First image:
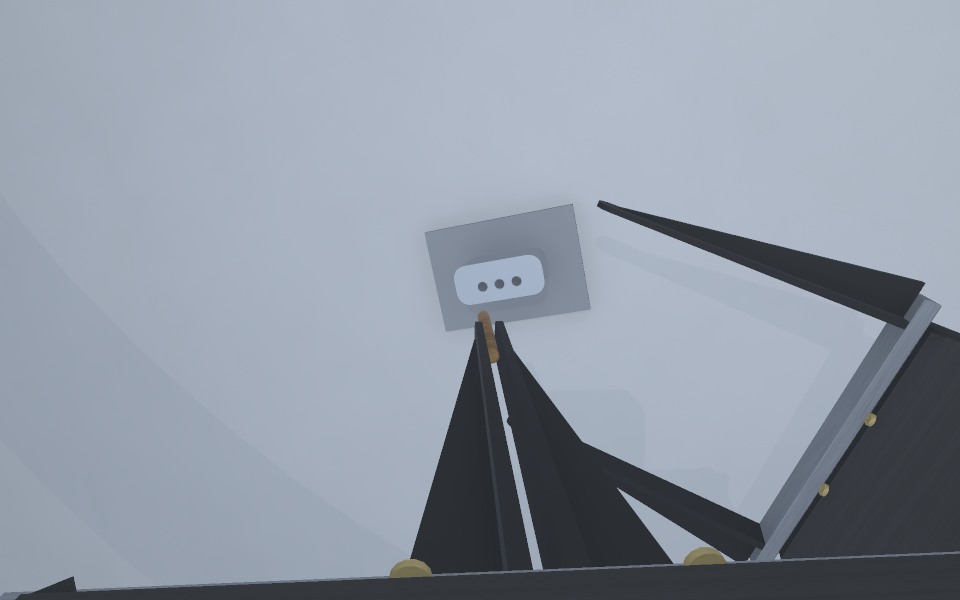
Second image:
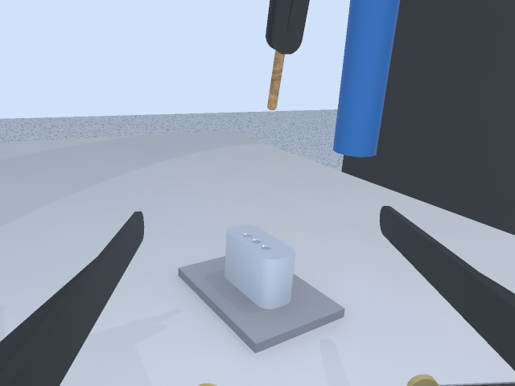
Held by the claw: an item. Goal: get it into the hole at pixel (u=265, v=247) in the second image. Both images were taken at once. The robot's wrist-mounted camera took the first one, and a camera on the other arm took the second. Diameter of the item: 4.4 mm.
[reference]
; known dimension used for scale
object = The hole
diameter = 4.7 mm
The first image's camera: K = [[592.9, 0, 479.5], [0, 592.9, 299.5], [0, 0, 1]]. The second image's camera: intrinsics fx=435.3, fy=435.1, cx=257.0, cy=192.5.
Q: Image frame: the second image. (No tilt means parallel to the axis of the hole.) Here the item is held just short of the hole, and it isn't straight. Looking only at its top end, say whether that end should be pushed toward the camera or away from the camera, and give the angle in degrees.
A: Away from the camera, 13°
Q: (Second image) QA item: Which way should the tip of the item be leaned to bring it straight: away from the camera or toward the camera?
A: The tip should be leaned 13° toward the camera.
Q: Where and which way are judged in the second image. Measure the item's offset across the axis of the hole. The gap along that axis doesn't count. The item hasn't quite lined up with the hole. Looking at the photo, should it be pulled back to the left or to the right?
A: It should be pulled back to the right.
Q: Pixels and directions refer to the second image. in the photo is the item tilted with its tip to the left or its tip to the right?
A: left
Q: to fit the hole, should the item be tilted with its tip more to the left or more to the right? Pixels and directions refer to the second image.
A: right
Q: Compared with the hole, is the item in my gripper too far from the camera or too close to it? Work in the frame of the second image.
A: It's too far from the camera.
